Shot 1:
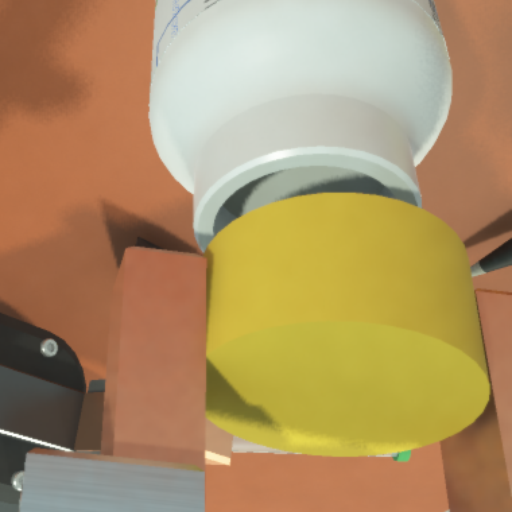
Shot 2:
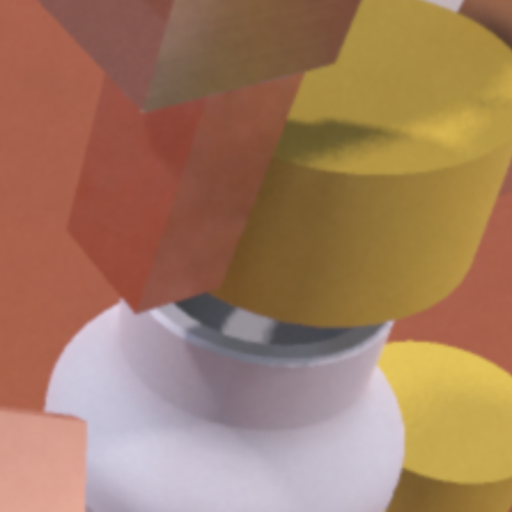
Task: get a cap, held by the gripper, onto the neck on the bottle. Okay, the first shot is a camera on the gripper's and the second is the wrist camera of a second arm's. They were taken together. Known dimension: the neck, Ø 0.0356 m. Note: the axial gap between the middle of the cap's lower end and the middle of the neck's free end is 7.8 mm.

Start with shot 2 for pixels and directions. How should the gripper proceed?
Swing the cap's rear end 2° right and 3° to the far side, pivoting on its leading end. Move the cap 3.9 mm left and 1.7 mm to the near side. Then slide it straight on.
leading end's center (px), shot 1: [327, 277]
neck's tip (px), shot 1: [304, 228]
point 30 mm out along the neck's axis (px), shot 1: [319, 395]
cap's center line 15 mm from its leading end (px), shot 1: [330, 359]
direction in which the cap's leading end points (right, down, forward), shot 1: [0.16, -0.81, 0.56]
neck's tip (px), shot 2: [262, 272]
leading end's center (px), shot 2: [309, 222]
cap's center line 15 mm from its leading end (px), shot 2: [334, 119]
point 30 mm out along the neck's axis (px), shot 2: [321, 61]
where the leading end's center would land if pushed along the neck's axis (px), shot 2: [294, 271]
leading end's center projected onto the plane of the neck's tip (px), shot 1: [323, 238]
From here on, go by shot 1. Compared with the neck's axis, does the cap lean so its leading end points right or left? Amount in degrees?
right, 3°
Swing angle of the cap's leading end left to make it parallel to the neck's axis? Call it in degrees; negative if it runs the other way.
3
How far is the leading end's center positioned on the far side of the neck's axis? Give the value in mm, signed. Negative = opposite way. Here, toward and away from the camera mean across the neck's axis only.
3.2
